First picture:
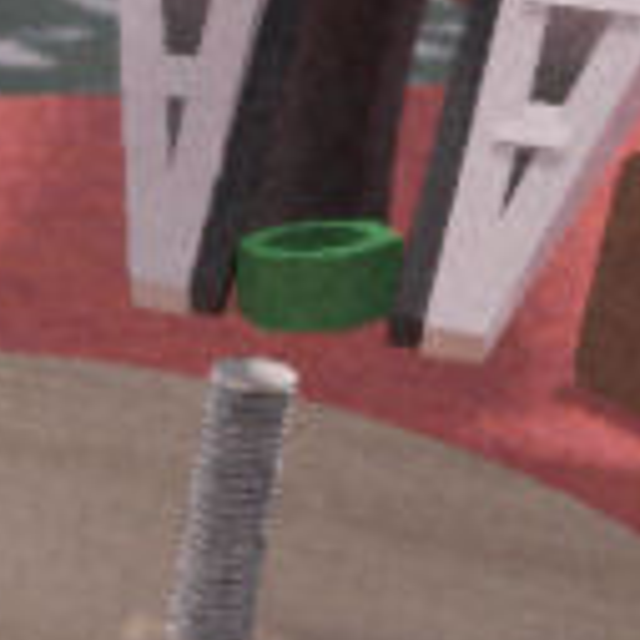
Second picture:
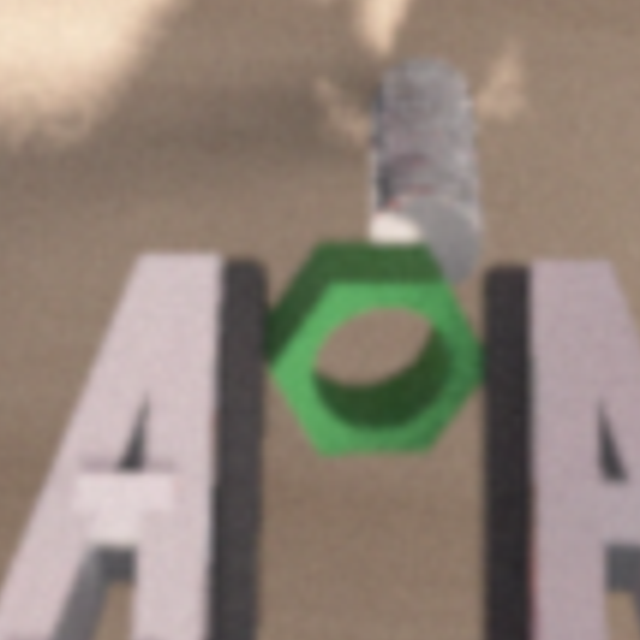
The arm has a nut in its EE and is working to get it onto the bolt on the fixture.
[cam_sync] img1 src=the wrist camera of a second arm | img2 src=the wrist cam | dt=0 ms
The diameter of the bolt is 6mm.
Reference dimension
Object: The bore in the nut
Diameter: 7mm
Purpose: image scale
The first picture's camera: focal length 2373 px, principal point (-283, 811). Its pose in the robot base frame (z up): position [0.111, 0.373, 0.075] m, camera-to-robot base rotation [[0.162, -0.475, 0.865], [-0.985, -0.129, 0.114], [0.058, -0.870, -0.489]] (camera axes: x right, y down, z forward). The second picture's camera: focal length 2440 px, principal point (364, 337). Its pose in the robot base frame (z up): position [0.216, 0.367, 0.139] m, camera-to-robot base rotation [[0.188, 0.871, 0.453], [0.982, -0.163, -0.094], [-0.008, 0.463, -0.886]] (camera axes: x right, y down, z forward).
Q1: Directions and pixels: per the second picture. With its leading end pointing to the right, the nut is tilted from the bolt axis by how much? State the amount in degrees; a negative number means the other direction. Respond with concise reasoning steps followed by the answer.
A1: Leading end at (363, 322)
10 mm back along its center line: (401, 419)
If it were straight, that would be at (361, 418)
The difference has a component of 39.8 px to the right
At about 21.16 px/mm, that's 39.8 / 21.16 = 1.9 mm
Its back end leans asin(1.9 / 10) = 11° that way, so its leading end points to the left
Final answer: -11

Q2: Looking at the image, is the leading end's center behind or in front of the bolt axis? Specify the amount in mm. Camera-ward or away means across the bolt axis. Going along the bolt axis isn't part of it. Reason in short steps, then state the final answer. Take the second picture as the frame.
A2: The second picture: leading end at (363, 322), bolt at (426, 245)
The first picture: leading end at (317, 314), bolt at (254, 371)
Let g be the gap along the axis, d the offset away from the second picture's camera, and s the offset to the right in the second picture
s ≈ -3.3 mm
In the second picture it looks 3.8 mm out along the axis: 0.43 g + 0.9 d + 0.03 s = 3.8
In the first picture it looks 4.2 mm out along the axis: 0.95 g + 0.3 d + 0.03 s = 4.2
Solving: g = 3.7 mm, d = 2.6 mm
Final answer: 2.6 mm behind
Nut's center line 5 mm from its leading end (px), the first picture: (317, 240)
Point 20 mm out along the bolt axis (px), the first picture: (307, 67)
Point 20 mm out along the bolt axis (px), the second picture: (433, 437)
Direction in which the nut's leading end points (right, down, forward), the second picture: [-0.18, -0.47, 0.87]
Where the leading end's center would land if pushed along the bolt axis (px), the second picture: (364, 290)
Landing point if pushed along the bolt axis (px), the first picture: (307, 368)
